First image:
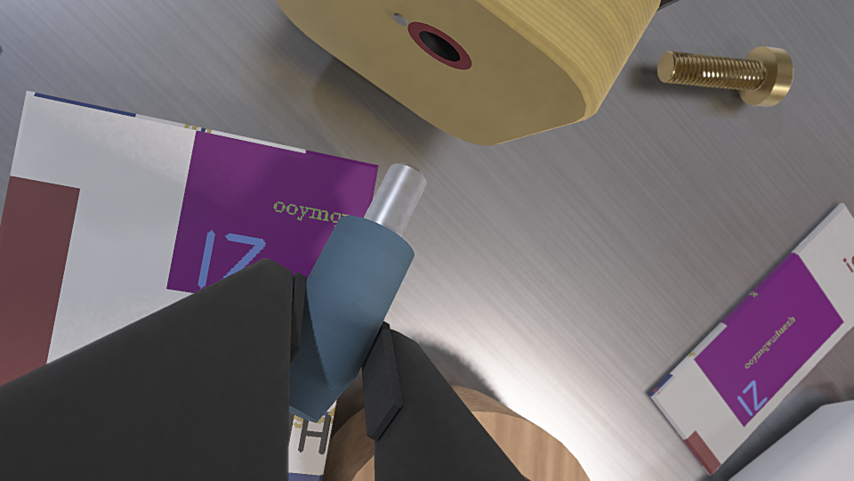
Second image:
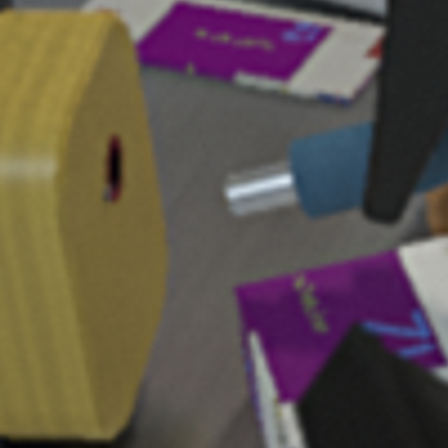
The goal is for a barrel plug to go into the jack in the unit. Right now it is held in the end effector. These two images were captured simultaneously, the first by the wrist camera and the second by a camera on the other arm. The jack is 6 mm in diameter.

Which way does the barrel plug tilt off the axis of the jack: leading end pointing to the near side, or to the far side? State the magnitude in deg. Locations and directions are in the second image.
far side, 7°

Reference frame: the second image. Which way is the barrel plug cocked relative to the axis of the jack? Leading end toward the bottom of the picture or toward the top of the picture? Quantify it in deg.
down, 13°

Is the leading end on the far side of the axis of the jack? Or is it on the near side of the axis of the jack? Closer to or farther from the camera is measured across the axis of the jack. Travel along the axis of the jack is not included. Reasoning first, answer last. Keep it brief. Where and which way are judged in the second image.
The second image: leading end at x=229, y=197, jack at x=114, y=168
The first image: leading end at x=410, y=170, jack at x=439, y=46
Let g be the gap along the axis, d the offset away from the second image's camera, and s the offset downward in the second image
s ≈ 3.8 mm
In the second image it looks 15.6 mm out along the axis: 0.96 g + 0.26 d = 15.6
In the first image it looks 5.7 mm across the axis (right is positive): 0.73 d - 0.69 s = 5.7
Solving: g = 13.2 mm, d = 11.4 mm
So: far side
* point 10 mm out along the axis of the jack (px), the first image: x=397, y=113
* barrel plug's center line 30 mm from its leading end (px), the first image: x=309, y=370
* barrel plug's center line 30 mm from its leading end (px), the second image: x=437, y=147
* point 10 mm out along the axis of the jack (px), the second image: x=188, y=168
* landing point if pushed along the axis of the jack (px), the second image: x=136, y=196
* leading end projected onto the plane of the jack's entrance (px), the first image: x=459, y=92
